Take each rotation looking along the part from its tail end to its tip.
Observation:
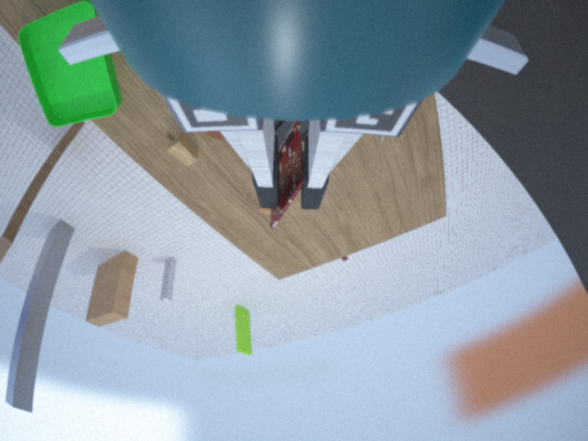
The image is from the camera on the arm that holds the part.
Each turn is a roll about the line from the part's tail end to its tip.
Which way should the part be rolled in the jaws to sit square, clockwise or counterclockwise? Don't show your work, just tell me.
Counterclockwise
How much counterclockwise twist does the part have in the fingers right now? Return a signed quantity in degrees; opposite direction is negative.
-26.4
